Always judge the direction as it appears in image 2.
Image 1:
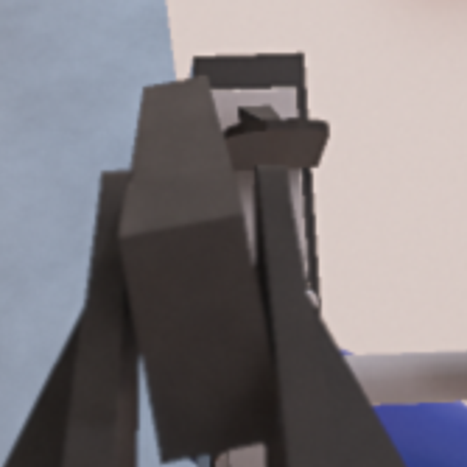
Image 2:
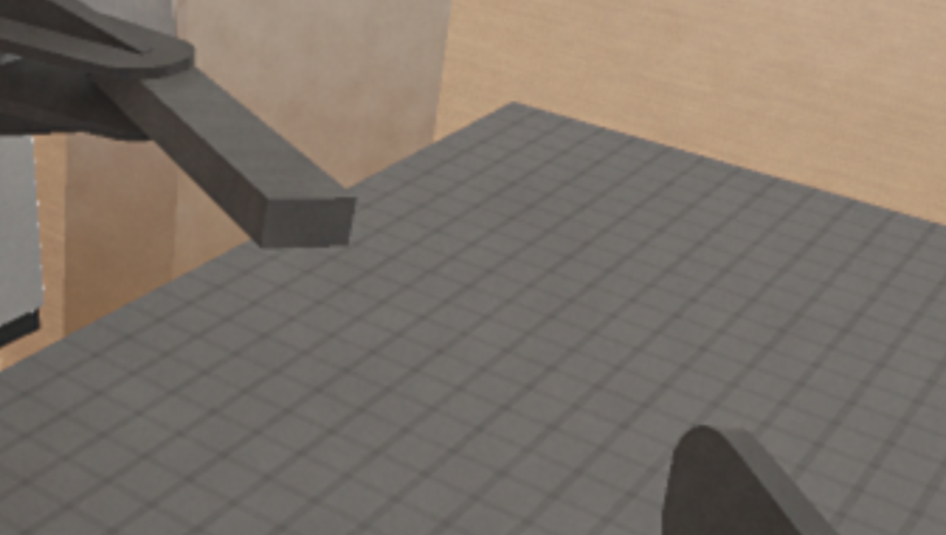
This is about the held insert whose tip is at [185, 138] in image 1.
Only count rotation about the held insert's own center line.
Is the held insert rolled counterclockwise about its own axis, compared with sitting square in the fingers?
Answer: No
